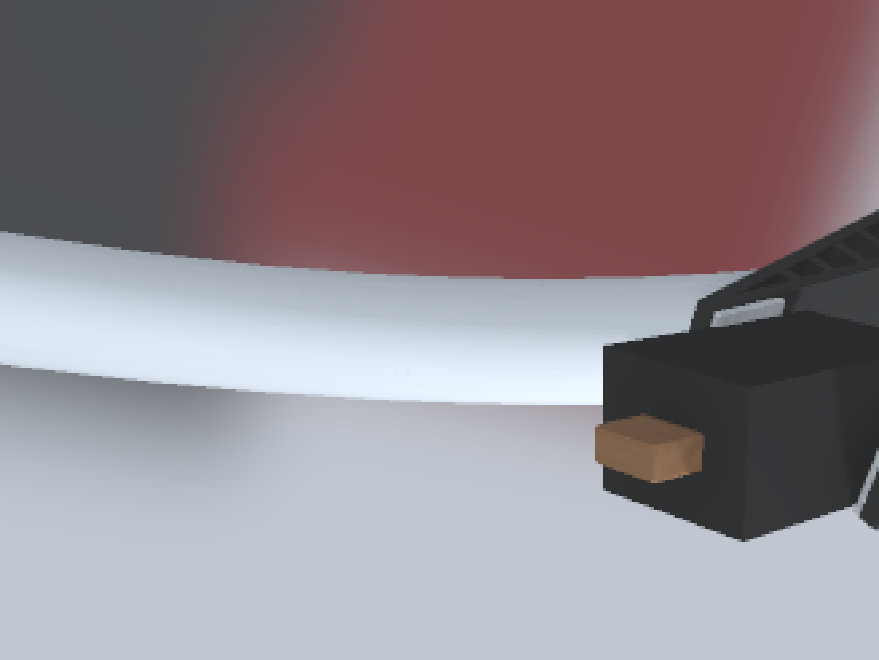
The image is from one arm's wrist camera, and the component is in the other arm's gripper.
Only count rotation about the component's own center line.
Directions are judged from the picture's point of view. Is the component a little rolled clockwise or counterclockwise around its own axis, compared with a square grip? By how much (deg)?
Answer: 20° counterclockwise
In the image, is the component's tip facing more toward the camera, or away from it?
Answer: Toward
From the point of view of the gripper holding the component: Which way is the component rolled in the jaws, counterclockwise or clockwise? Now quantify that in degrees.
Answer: 20° clockwise
